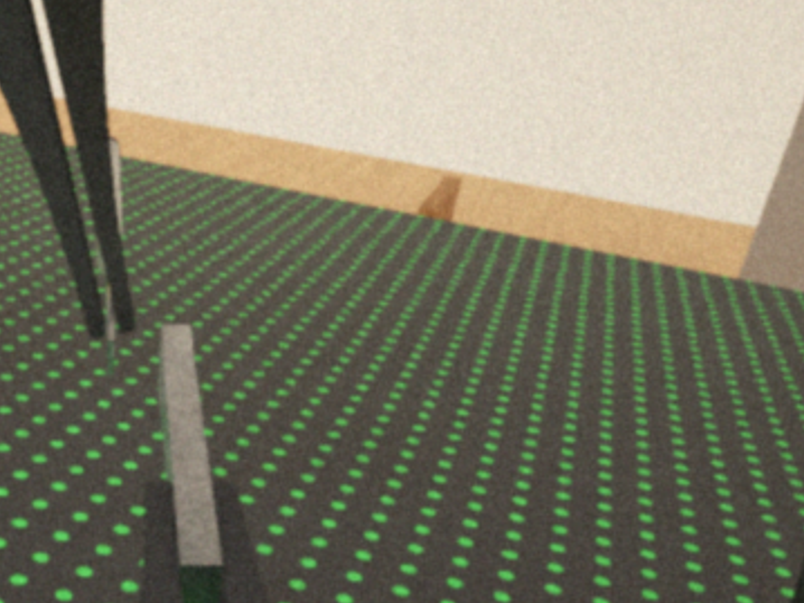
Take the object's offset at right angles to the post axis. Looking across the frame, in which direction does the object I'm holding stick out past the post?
To the right.

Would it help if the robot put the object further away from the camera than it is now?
Yes

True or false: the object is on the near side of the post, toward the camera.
True

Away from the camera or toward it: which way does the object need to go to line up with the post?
away

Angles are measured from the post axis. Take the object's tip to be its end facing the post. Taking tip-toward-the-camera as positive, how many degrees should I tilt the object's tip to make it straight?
-2.0 degrees

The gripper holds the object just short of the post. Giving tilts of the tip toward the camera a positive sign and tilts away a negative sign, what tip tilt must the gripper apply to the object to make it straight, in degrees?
-2.0°
